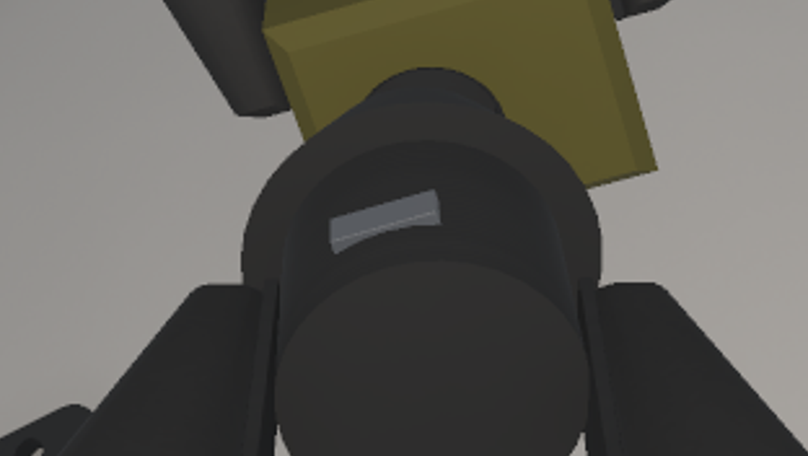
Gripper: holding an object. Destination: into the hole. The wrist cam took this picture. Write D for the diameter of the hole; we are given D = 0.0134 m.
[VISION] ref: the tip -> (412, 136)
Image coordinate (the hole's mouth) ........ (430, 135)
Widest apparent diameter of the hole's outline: 143 px
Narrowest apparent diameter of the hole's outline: 124 px
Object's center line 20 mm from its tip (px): (422, 265)
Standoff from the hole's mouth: 0.0019 m
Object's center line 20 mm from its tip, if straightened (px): (417, 271)
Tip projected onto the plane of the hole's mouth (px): (412, 125)

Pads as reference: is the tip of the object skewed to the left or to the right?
Left

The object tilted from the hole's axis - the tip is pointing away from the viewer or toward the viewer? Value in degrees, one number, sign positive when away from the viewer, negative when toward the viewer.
1

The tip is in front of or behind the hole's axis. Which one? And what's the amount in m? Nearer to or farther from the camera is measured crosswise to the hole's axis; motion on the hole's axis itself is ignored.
0.0012 m in front

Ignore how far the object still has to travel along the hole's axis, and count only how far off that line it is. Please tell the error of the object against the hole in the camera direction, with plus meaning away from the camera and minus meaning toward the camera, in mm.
-1.2 mm

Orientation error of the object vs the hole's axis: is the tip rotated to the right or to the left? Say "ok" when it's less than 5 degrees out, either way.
ok
